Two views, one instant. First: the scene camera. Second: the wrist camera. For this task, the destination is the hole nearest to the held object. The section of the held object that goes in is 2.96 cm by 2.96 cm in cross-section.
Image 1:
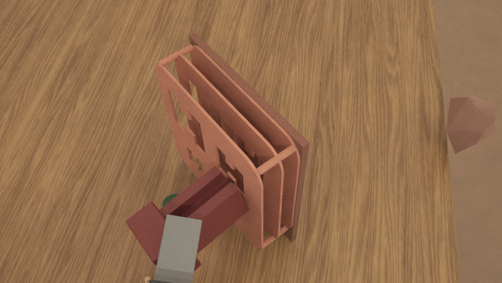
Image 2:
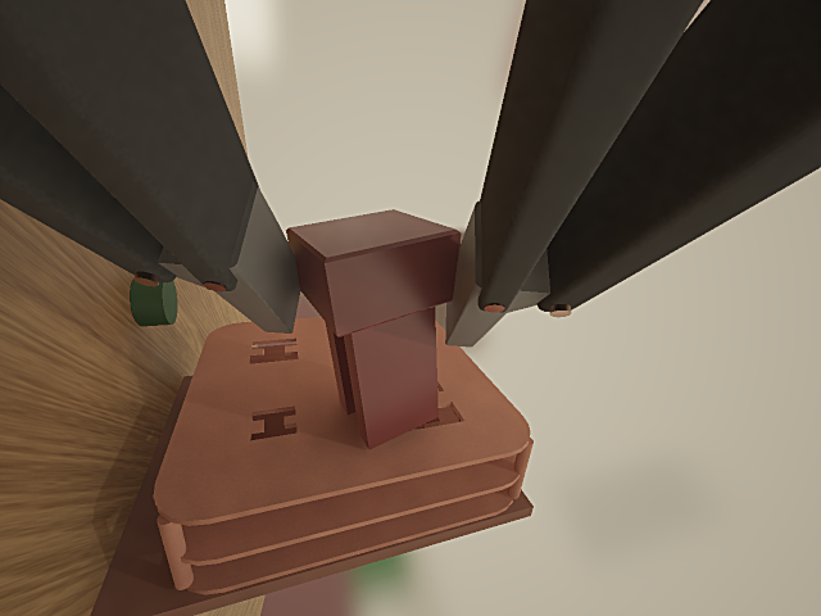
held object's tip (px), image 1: (232, 187)
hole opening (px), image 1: (229, 171)
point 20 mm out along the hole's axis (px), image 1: (206, 186)
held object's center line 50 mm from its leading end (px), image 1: (178, 231)
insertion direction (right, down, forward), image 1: [0.79, -0.51, 0.34]
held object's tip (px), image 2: (387, 409)
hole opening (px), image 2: (412, 401)
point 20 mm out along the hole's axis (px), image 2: (415, 361)
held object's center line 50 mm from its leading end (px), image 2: (374, 297)
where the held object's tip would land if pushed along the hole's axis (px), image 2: (387, 414)
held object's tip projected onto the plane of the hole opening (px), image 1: (235, 186)
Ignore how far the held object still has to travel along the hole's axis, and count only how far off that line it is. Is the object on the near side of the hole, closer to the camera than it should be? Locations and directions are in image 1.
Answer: No
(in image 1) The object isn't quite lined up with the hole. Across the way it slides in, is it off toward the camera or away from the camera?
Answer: away
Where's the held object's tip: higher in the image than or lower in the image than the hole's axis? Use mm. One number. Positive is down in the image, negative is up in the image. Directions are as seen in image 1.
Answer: 11
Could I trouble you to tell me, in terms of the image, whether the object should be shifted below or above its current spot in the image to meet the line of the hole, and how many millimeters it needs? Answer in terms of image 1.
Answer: Above, 11 mm
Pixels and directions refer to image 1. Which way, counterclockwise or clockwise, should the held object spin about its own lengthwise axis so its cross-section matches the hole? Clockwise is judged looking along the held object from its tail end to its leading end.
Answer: clockwise
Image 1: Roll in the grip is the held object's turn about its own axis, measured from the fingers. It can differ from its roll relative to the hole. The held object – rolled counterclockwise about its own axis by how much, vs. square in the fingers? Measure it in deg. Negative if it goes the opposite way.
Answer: 31
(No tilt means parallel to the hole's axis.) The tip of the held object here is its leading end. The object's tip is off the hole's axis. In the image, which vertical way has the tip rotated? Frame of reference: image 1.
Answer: Up
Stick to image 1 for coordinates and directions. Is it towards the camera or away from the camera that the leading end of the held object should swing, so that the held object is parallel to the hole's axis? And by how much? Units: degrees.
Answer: away, 7°
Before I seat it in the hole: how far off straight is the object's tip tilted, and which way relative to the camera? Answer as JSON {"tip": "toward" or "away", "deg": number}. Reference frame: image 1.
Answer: {"tip": "toward", "deg": 7}
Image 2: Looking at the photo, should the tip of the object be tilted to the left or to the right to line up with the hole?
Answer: To the left.
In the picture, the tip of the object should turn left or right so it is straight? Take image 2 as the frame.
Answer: left
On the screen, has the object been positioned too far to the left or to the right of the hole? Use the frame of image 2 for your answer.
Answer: It has been positioned too far to the left.
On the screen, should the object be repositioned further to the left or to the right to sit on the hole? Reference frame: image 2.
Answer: It should be repositioned further to the right.
